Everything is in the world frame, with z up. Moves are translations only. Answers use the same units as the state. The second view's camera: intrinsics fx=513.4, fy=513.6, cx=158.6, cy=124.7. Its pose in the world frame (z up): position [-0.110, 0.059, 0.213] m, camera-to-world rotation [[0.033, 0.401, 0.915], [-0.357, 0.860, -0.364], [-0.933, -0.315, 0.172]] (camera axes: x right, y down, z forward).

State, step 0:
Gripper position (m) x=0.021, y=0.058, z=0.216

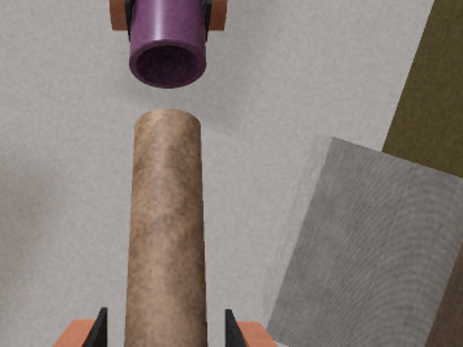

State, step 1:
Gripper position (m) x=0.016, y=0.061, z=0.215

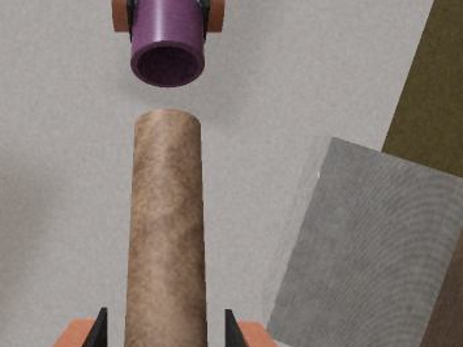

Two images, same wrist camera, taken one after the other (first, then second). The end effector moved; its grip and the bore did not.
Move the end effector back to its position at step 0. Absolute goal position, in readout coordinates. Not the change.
x=0.021, y=0.058, z=0.216
